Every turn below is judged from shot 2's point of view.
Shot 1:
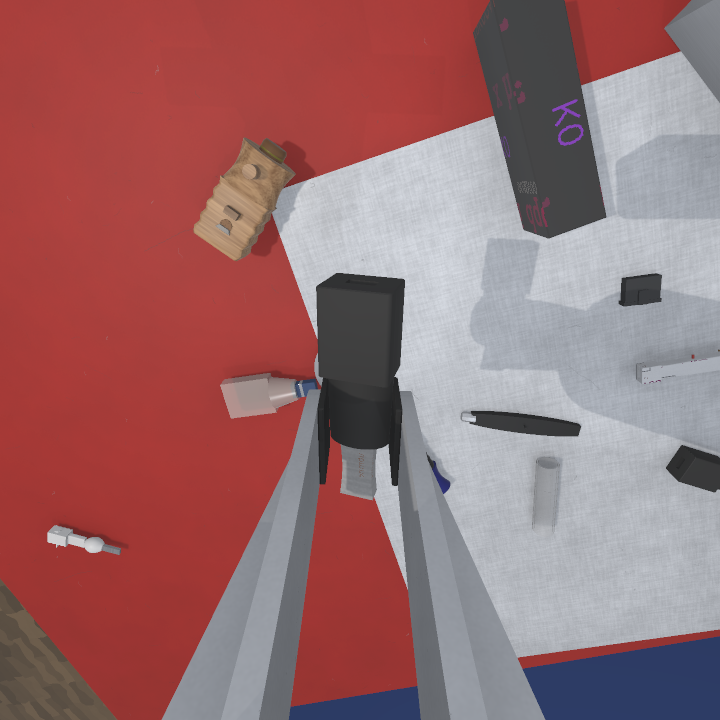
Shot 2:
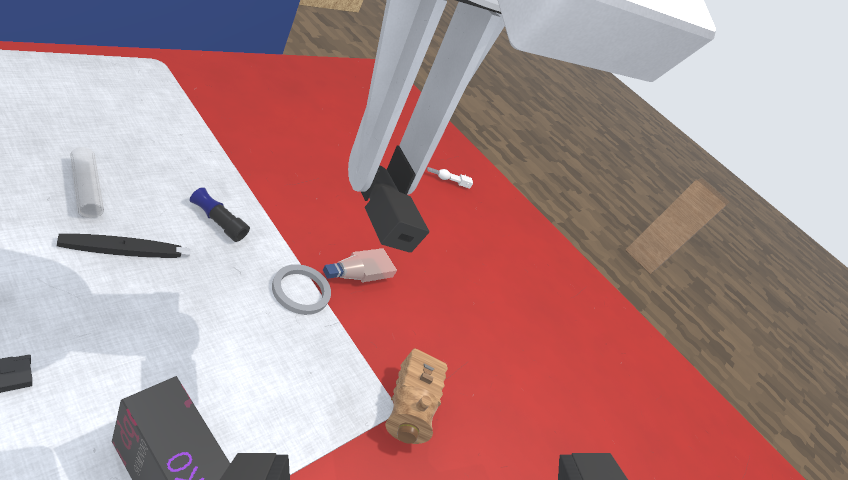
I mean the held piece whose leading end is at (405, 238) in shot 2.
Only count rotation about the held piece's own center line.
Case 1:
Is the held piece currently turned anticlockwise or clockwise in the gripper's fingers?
clockwise
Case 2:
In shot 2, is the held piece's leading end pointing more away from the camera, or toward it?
toward
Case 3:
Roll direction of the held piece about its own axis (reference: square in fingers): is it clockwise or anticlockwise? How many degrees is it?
clockwise, 17°
